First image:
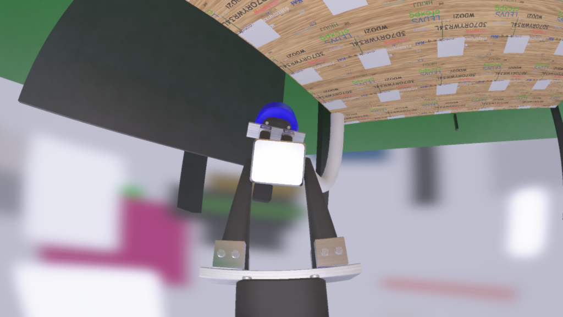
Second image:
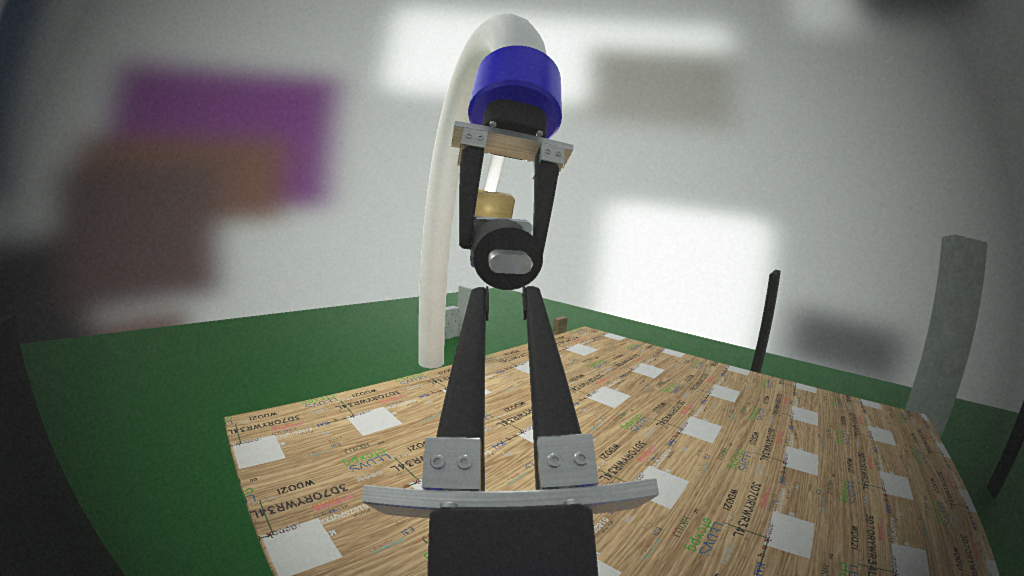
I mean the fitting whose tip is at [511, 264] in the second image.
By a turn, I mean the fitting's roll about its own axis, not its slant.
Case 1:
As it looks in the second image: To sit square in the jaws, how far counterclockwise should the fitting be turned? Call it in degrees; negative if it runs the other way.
-6

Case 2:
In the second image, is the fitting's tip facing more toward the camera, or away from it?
toward
